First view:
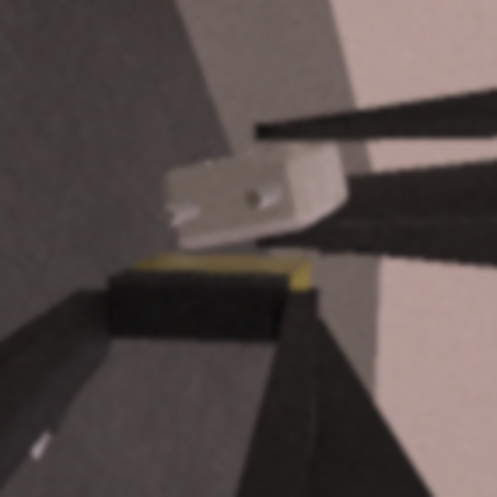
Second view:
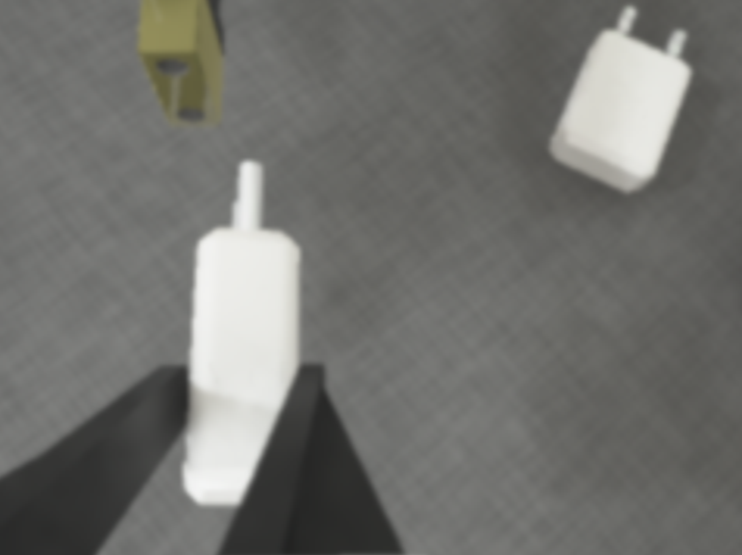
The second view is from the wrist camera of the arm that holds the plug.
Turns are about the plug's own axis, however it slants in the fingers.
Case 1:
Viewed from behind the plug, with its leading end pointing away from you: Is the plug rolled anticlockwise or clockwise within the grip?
clockwise

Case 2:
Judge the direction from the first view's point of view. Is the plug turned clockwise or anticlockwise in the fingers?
anticlockwise

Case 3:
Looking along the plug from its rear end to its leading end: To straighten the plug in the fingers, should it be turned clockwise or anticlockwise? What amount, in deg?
anticlockwise, 12°

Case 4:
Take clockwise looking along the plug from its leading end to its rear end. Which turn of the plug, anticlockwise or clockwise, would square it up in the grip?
clockwise
